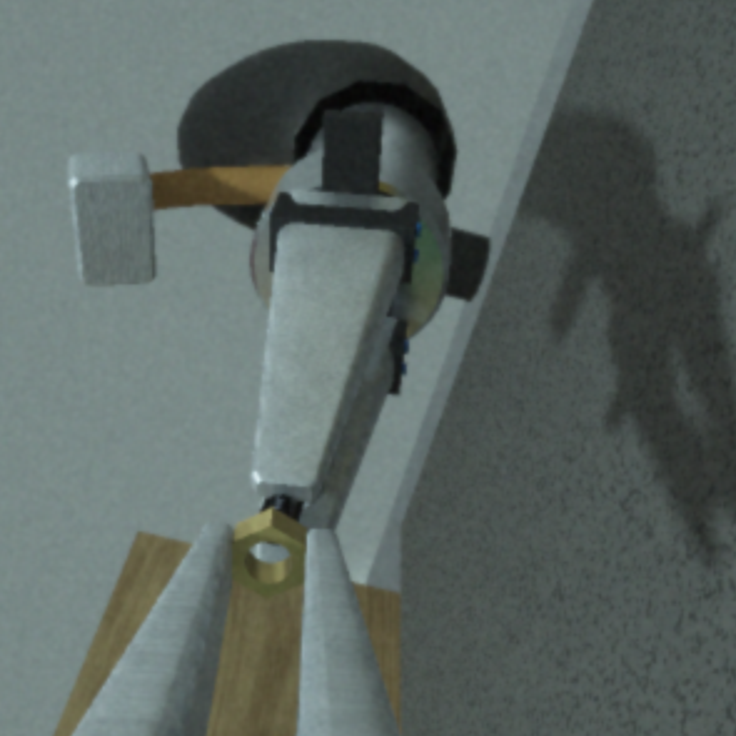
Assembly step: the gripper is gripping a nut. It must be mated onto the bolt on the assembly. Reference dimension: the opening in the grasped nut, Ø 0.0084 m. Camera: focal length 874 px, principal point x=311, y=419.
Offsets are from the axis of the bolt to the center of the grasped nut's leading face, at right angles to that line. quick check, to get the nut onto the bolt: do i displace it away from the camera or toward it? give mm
away from the camera, 2.6 mm
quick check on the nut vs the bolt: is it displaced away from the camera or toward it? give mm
toward the camera, 2.6 mm
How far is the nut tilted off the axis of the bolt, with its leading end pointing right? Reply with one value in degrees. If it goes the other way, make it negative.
-7
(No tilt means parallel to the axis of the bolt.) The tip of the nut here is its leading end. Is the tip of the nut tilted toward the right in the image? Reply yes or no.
no
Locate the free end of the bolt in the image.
x=274, y=528
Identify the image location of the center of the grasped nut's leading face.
x=271, y=542
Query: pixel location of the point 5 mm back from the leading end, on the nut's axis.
x=269, y=557
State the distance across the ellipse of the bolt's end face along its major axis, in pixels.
40 px
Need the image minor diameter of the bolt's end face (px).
35 px
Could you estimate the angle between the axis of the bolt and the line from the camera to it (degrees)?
29 degrees
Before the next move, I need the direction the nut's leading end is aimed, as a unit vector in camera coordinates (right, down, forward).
[0.02, -0.38, 0.92]
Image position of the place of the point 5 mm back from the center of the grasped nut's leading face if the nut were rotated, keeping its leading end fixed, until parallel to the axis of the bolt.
x=266, y=556
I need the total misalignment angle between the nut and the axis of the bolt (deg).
7 degrees
